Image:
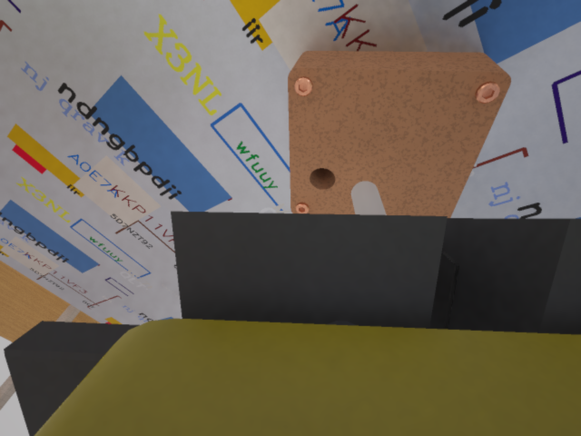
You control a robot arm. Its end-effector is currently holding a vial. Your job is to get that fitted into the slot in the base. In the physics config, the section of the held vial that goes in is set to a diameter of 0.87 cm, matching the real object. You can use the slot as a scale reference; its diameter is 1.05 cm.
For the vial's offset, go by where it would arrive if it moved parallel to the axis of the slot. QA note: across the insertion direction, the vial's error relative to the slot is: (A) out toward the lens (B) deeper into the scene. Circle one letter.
A

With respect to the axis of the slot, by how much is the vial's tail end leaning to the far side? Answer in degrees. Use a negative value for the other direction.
-2.7
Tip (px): (363, 190)
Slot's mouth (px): (322, 179)
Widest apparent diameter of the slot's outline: 26 px
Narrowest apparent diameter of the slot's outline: 21 px
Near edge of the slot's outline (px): (323, 168)
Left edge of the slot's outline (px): (309, 177)
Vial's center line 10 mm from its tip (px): (368, 208)
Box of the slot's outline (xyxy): [309, 168, 335, 189]
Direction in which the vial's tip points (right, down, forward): [0.06, -0.62, 0.78]
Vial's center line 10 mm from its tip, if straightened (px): (363, 209)
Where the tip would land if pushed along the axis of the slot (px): (364, 163)
